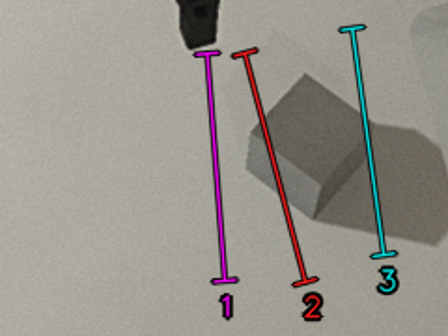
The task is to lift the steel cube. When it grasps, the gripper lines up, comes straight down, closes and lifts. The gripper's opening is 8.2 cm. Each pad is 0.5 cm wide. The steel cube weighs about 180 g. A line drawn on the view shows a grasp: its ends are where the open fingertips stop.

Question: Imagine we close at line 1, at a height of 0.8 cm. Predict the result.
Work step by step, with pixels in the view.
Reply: Open fingertips: [207, 53] and [224, 280]
Way in: clear.
Between the pads: nothing. They close 0.8 cm to the side of it.
Answer: The fingers miss it, and close on air.
